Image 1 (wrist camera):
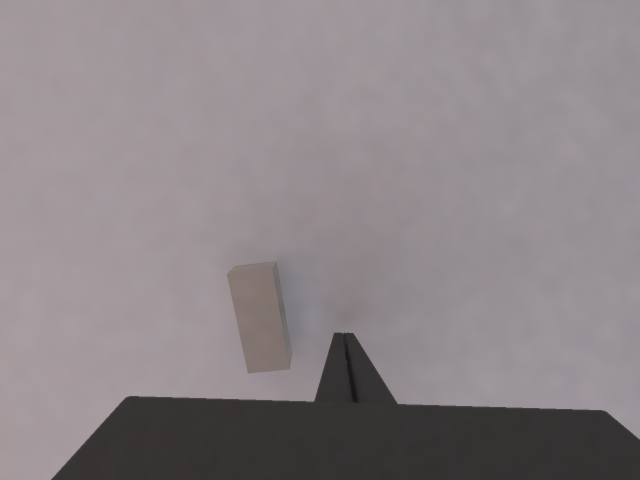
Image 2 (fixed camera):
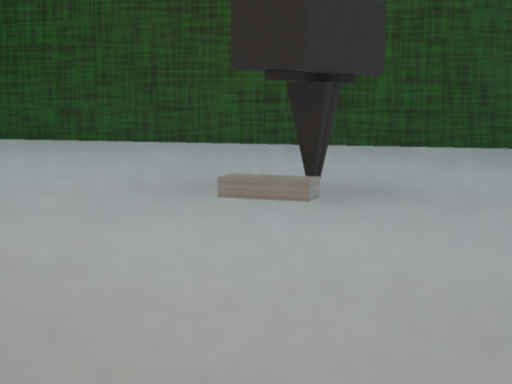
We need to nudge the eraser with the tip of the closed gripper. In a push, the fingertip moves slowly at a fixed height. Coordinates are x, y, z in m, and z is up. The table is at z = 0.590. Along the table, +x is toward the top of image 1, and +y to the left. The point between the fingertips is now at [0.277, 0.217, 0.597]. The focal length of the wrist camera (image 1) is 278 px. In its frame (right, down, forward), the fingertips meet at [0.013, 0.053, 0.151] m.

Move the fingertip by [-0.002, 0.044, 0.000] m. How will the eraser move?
It slides, and turns clockwise by about 30° (seen from above).

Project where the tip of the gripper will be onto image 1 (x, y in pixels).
[263, 338]

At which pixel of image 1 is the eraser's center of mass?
[262, 317]

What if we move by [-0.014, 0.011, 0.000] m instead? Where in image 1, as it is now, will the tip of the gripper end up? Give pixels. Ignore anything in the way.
[323, 358]
